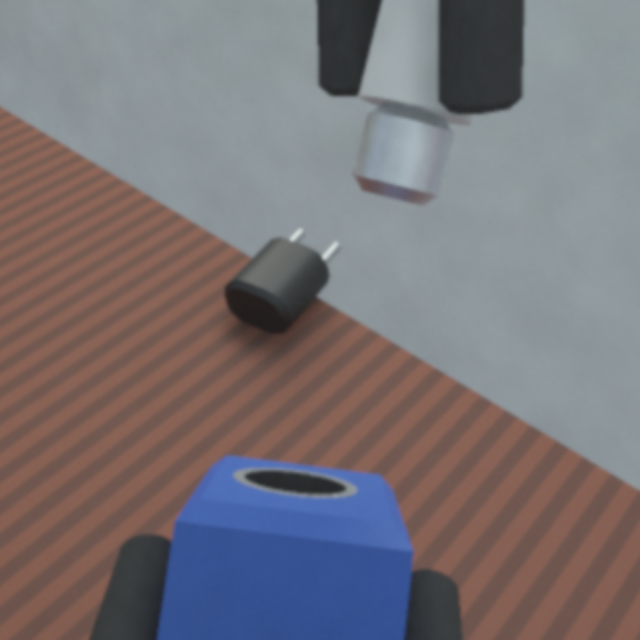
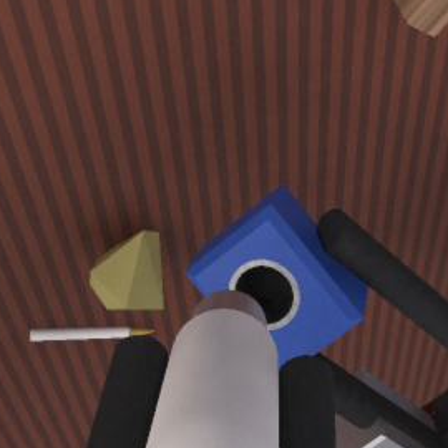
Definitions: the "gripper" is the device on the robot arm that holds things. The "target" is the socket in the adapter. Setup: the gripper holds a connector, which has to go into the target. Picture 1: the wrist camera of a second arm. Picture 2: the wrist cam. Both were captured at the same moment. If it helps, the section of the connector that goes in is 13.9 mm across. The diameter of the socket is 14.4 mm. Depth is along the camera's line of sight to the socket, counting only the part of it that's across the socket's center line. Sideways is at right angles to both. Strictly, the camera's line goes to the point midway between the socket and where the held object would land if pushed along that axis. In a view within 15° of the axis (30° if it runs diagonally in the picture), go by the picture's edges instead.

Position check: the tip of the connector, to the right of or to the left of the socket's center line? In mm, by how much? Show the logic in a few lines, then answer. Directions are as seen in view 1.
Tip at [392, 198], socket at [295, 482]
Gap along the axis ≈ 42.1 mm
Pushed straight in, it lands at [358, 477]
Its miss has a component of 61.9 px right
Scale that way ≈ 6.94 px/mm
Offset = 61.9 / 6.94 = 8.9 mm
Answer: right, 8.9 mm
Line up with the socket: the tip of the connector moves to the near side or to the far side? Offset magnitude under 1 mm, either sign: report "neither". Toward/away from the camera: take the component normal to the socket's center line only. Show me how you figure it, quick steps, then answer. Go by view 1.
View 1: tip at [392, 198], socket at [295, 482]
View 2: tip at [229, 321], socket at [263, 295]
Let g be the gap along the axis, d the offset away from view 1's camera, and s the offset to the right in view 1
s ≈ 8.9 mm
In view 1 it looks 43.0 mm out along the axis: 0.98 g + 0.19 d - 0.01 s = 43.0
In view 2 it looks -3.8 mm across the axis (right is positive): -0.88 d + 0.48 s = -3.8
Solving: g = 42.2 mm, d = 9.2 mm
Answer: near side
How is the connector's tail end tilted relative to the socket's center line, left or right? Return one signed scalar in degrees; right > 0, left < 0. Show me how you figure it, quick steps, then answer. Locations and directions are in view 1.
Tip at [392, 198]
20 mm back along its center line: [423, 73]
If it were straight, that would be at [407, 73]
The difference has a component of 15.2 px right
At about 6.37 px/mm, that's 15.2 / 6.37 = 2.4 mm
Its tail end leans asin(2.4 / 20) = 7° that way, so its tip points left
Answer: 7
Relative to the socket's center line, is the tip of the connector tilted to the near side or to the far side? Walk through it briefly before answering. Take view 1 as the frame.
Tip at [392, 198]
20 mm back along its center line: [423, 73]
If it were straight, that would be at [407, 73]
The difference has a component of 3.8 px to the near side
At about 1.63 px/mm, that's 3.8 / 1.63 = 2.3 mm
Its tail end leans asin(2.3 / 20) = 7° that way, so its tip points to the far side
Answer: far side
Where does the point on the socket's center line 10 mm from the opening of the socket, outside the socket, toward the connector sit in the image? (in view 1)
[305, 408]
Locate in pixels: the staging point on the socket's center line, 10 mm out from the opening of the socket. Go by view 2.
[255, 313]
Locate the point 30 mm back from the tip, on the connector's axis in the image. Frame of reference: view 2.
[217, 417]
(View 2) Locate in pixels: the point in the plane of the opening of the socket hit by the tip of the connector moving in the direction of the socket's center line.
[268, 243]
